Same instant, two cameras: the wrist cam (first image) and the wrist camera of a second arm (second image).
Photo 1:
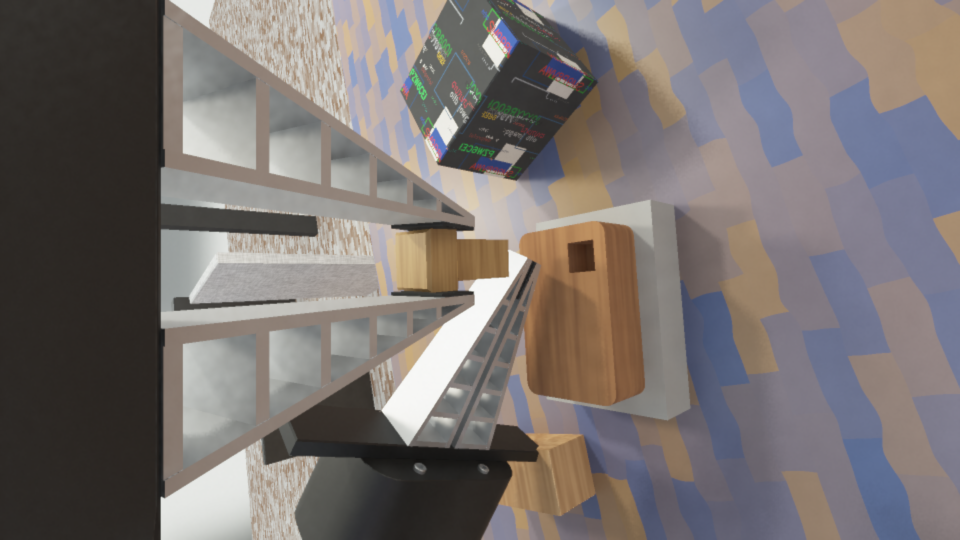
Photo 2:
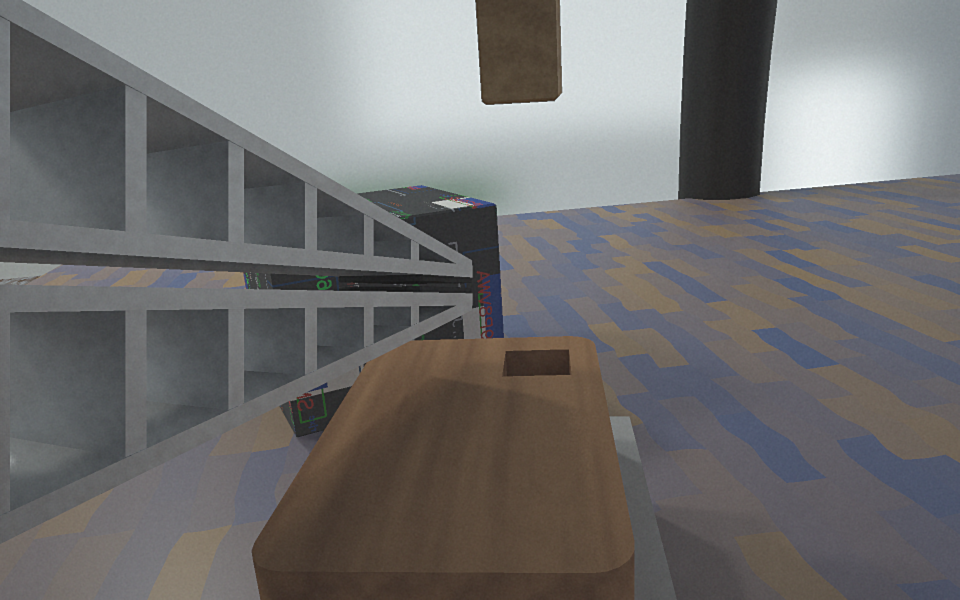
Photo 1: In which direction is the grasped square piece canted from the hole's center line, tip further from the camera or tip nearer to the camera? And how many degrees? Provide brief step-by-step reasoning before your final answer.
If it were straight, the grasped square piece would be seen about 45° from end-on
It's seen about 45° from end-on
Its back end leans 45 - 45 = 0°
=> 0°
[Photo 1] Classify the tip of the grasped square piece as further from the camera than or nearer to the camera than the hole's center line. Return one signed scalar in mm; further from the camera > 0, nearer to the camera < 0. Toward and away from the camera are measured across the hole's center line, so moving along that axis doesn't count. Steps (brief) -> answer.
Photo 1: tip at (496, 258), hole at (580, 256)
Photo 2: tip at (523, 100), hole at (536, 362)
Let g be the gap along the axis, d the offset away from photo 1's camera, and s the offset downward in photo 1
s ≈ 1.7 mm
In photo 1 it looks 27.6 mm out along the axis: 0.57 g + 0.82 d - 0.01 s = 27.6
In photo 2 it looks 43.9 mm out along the axis: 0.92 g + 0.06 d - 0.38 s = 43.9
Solving: g = 48.4 mm, d = 0.0 mm
=> 0.0
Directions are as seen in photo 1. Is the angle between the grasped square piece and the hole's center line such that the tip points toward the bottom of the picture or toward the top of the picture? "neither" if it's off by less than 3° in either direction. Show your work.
Tip at (496, 258)
30 mm back along its center line: (423, 260)
If it were straight, that would be at (423, 257)
The difference has a component of 3.6 px toward the bottom of the picture
At about 3.44 px/mm, that's 3.6 / 3.44 = 1.0 mm
Its back end leans asin(1.0 / 30) = 2° that way, so its tip points toward the top of the picture
=> neither
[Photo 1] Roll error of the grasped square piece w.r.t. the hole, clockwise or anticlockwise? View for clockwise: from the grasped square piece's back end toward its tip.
Clockwise
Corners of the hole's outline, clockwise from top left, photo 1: (567, 243), (593, 239), (595, 270), (569, 273)
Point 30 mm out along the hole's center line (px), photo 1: (533, 255)
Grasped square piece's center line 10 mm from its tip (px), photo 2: (520, 37)
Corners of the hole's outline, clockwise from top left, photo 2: (505, 350), (569, 349), (571, 374), (502, 376)
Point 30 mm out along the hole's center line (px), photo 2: (530, 206)
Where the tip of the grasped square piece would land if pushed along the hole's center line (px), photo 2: (534, 365)
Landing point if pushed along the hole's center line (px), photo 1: (580, 260)
